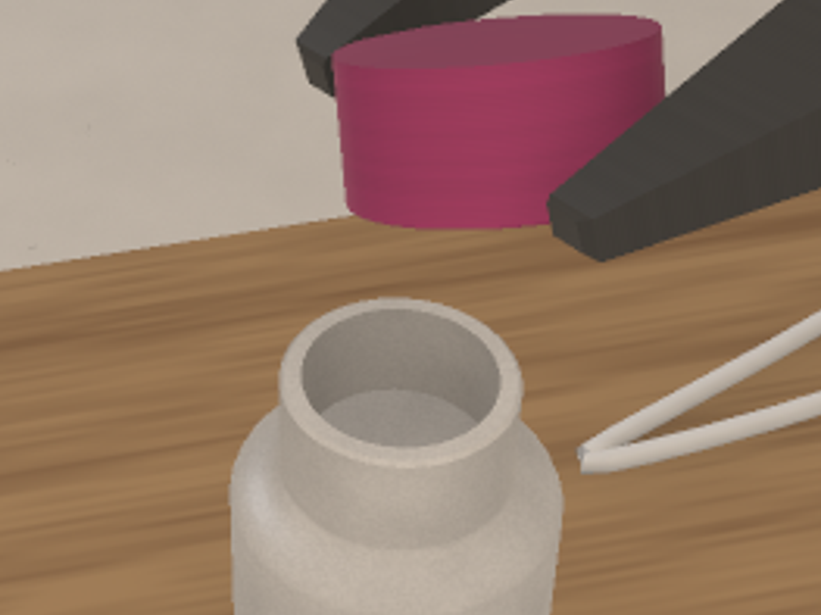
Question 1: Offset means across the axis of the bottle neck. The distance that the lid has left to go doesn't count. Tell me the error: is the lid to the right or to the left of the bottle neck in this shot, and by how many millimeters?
To the right, 13.4 millimeters

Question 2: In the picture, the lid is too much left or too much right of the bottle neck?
Too much right

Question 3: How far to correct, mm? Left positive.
13.4 mm

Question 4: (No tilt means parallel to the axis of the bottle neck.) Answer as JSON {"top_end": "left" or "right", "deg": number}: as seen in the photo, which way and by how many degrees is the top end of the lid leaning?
{"top_end": "left", "deg": 8}

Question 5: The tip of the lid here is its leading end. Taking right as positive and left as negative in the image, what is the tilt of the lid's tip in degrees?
8°

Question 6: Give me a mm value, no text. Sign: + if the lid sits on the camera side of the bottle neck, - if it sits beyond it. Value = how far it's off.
7.7

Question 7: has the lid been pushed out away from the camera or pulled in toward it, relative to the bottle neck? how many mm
pulled in toward the camera, 7.7 mm

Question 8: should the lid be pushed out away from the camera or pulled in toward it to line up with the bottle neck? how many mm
pushed out away from the camera, 7.7 mm

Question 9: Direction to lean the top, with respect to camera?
Toward the camera.
